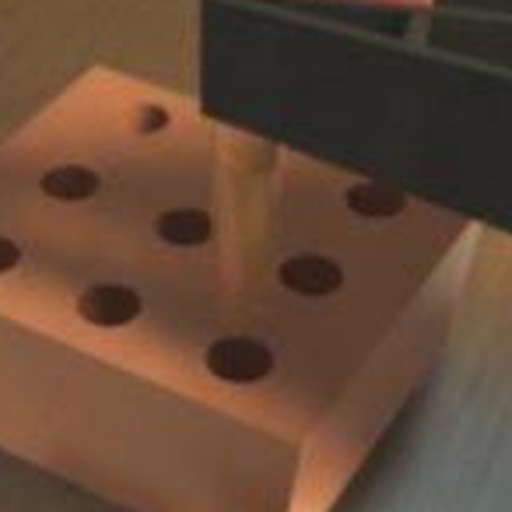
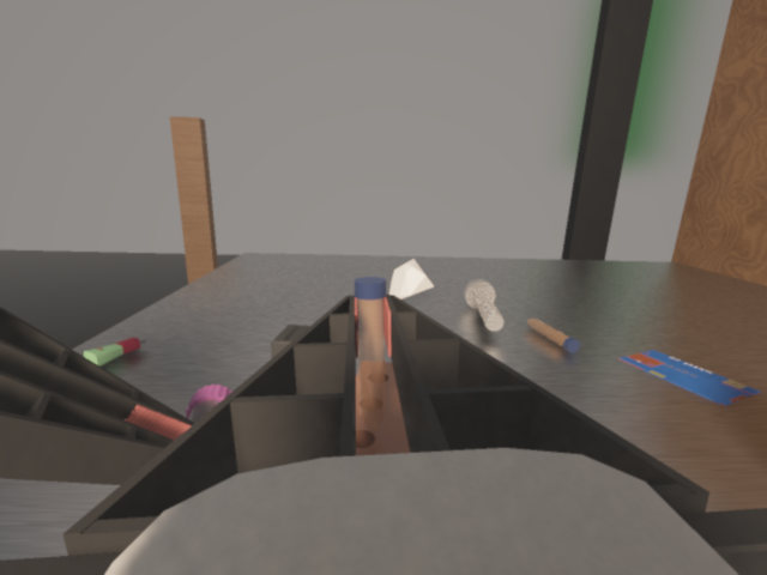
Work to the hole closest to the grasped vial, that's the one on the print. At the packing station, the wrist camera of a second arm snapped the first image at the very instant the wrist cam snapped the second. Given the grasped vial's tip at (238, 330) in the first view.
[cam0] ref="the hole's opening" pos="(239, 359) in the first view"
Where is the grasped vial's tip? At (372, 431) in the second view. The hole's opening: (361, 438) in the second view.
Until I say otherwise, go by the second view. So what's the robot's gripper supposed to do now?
Tilt the grasped vial's tail end 2° right, pivoting on its tip. Shift the grasped vial 5.3 mm left and 2.3 mm toward the camera. Then push it straight in.
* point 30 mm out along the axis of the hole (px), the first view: (253, 222)
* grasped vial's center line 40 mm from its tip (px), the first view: (247, 137)
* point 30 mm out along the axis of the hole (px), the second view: (362, 382)
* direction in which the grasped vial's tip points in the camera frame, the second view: [0.01, 0.97, 0.23]
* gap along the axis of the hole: 2.1 mm
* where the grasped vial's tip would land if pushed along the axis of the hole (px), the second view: (372, 435)
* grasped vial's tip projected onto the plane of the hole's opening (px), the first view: (238, 339)
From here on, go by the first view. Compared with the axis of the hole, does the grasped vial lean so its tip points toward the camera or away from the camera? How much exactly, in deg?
away, 1°
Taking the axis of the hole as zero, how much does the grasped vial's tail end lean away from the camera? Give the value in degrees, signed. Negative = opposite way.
-1
